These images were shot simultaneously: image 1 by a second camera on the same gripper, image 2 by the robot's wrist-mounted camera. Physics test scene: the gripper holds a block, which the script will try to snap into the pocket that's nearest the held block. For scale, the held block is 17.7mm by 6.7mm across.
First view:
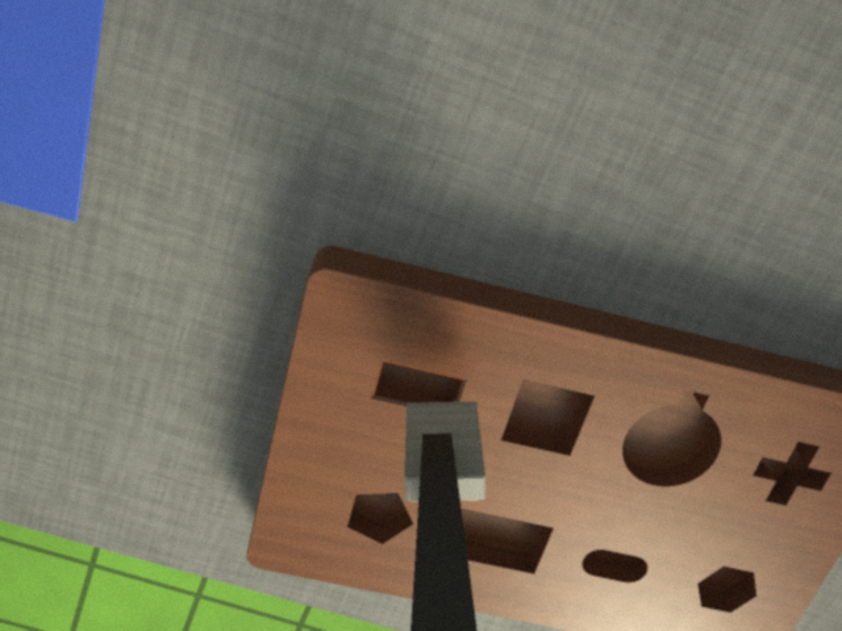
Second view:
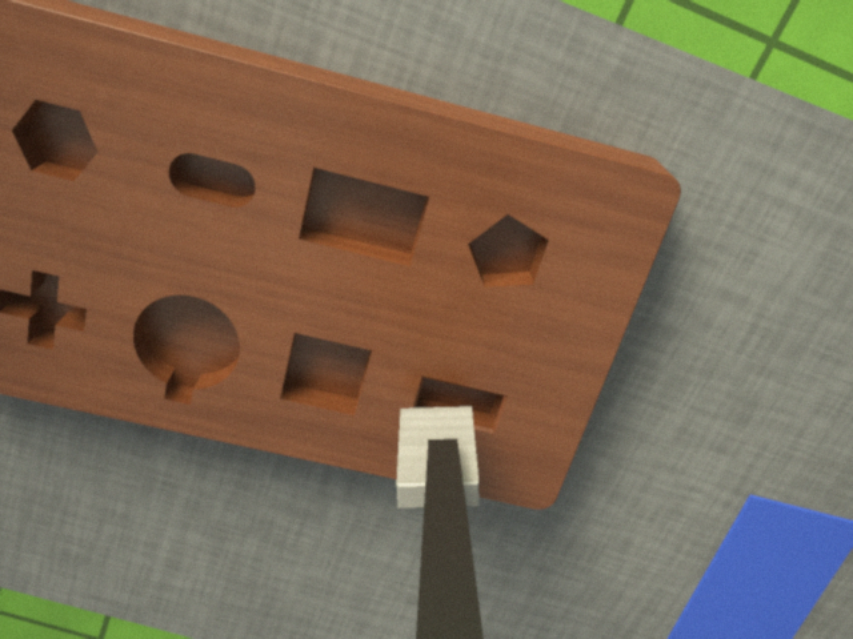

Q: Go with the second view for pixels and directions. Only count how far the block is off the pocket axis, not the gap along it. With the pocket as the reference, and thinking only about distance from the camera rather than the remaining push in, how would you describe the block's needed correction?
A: Further from the camera
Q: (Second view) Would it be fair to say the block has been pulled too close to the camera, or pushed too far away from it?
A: pulled
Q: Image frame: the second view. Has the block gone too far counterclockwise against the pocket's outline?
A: Yes
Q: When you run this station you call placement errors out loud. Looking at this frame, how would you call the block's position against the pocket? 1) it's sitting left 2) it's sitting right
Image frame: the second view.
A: 1
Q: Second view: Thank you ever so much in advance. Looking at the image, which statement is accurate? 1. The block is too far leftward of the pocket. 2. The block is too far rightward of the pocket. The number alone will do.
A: 1
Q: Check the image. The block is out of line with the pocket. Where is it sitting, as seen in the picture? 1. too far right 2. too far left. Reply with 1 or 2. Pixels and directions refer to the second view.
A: 2
